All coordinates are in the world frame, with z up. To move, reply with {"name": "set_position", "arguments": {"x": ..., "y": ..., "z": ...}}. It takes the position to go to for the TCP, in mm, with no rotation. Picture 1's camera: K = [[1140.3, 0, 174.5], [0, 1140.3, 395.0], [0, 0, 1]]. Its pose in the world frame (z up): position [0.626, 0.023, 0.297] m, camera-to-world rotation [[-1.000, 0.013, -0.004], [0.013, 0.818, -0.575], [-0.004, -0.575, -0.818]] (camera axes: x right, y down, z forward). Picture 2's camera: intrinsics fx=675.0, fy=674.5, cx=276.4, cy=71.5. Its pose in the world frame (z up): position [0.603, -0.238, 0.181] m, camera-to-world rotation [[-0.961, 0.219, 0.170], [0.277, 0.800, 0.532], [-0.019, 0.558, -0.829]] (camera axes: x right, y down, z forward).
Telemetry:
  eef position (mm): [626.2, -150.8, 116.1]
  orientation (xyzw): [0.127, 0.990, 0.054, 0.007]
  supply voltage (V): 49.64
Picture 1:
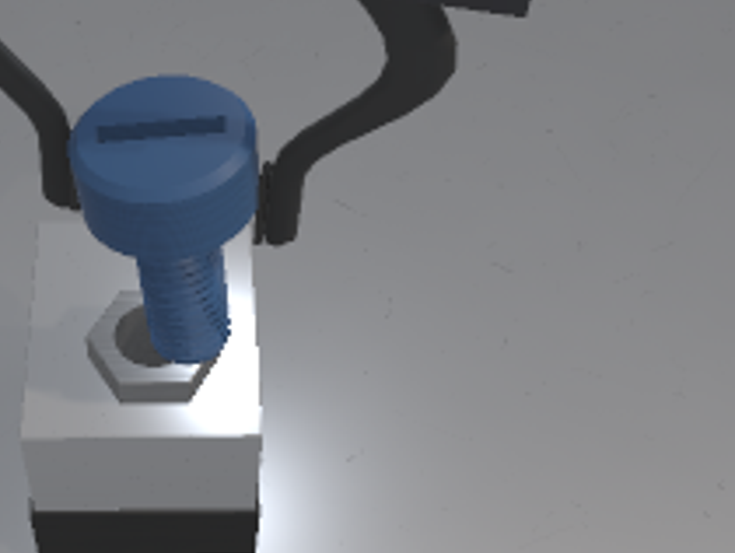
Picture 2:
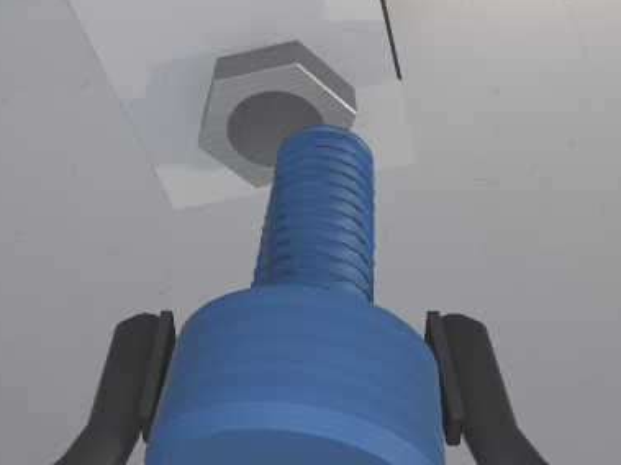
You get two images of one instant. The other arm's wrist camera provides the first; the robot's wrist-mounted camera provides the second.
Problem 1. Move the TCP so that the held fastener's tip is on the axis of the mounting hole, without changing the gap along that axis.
{"name": "set_position", "arguments": {"x": 635.3, "y": -156.1, "z": 116.1}}
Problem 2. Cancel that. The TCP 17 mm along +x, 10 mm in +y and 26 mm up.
{"name": "set_position", "arguments": {"x": 643.2, "y": -140.8, "z": 142.1}}
